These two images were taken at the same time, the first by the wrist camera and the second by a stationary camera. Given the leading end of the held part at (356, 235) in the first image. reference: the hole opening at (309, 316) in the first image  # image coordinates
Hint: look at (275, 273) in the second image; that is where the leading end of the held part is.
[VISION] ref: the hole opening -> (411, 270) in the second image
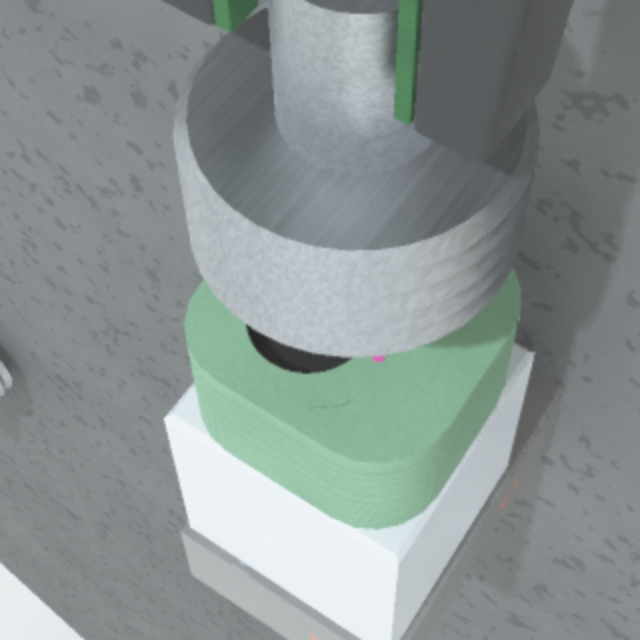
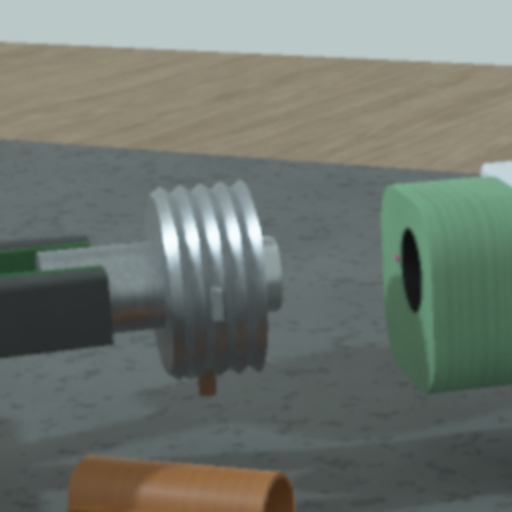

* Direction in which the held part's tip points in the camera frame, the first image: [-0.06, 0.62, 0.78]
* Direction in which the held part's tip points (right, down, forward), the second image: [0.97, -0.11, 0.23]
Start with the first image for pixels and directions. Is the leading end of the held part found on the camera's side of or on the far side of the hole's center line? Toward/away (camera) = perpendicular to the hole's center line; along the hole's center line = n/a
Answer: Camera's side
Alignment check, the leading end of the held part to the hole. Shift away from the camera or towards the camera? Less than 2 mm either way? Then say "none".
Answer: Away
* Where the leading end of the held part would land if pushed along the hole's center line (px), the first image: (354, 344)
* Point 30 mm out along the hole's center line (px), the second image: (278, 283)
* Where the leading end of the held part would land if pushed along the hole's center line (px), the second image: (402, 261)
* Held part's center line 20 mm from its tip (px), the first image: (358, 140)
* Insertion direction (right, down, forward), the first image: [-0.06, 0.62, 0.78]
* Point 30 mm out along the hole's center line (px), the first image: (305, 201)
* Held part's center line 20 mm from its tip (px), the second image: (186, 282)
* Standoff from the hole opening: 29.0 mm
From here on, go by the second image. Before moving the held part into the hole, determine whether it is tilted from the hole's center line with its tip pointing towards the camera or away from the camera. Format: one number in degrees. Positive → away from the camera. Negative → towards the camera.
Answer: 0.0
